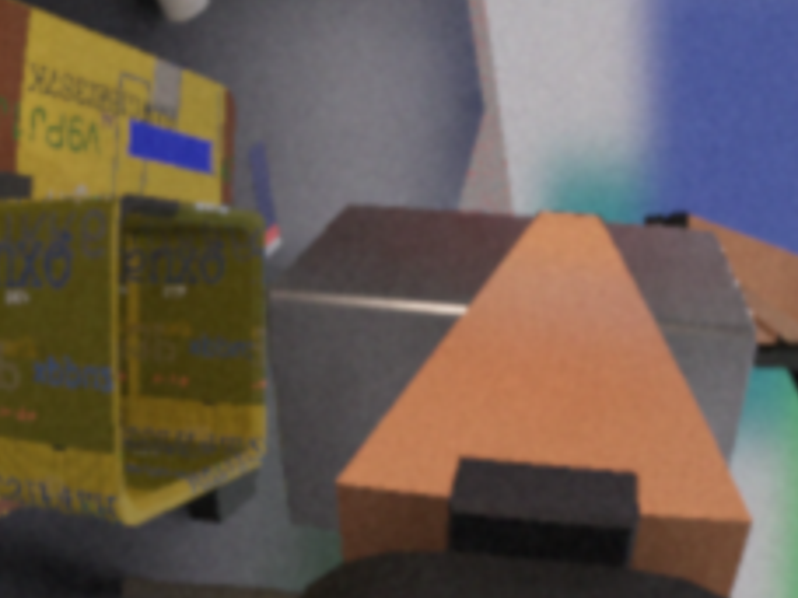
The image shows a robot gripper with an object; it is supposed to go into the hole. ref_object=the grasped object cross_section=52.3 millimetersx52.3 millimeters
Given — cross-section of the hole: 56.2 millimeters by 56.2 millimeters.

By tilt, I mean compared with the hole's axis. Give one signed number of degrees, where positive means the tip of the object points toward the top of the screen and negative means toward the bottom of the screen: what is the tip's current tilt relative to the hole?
2.7

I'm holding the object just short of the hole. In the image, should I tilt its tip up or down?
Down

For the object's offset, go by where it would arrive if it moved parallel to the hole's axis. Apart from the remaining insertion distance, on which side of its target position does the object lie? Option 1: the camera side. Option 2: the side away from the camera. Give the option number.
2

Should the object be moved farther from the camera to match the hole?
No

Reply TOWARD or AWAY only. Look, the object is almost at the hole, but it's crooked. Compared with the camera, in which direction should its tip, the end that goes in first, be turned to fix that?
AWAY

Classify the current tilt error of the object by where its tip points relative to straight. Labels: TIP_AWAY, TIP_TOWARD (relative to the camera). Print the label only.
TIP_TOWARD
